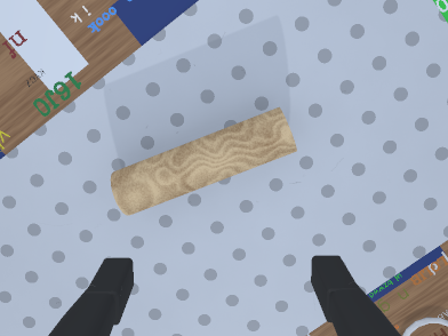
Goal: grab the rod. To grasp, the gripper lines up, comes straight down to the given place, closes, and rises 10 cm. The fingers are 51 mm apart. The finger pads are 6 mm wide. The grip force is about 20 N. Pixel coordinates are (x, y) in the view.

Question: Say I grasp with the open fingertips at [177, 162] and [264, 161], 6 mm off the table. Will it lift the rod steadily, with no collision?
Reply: No.
